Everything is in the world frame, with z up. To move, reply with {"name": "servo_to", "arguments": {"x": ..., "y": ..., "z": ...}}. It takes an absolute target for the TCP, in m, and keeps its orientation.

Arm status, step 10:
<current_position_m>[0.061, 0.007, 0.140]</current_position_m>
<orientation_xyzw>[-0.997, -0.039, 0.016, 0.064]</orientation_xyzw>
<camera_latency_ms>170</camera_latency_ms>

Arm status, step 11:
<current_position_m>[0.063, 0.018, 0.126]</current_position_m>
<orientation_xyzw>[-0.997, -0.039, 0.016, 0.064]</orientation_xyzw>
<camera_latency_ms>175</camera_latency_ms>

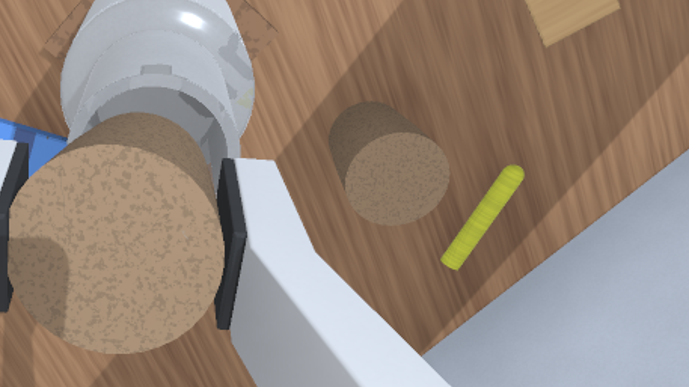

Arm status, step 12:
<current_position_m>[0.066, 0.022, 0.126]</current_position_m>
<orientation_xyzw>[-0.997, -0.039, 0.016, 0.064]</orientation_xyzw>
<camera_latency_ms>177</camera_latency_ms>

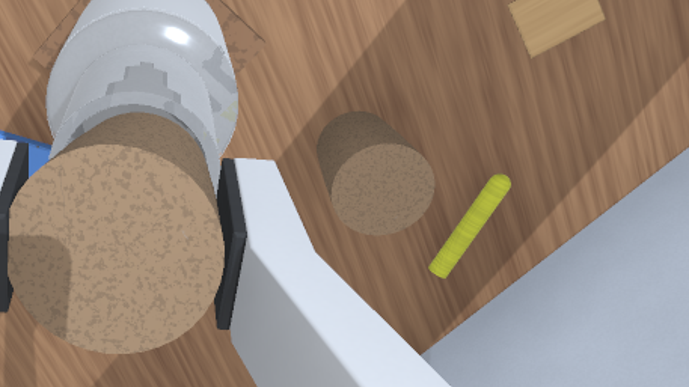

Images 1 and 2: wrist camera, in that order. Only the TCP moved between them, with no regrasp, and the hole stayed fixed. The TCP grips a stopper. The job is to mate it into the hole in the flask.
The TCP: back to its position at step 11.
{"name": "servo_to", "arguments": {"x": 0.063, "y": 0.018, "z": 0.126}}
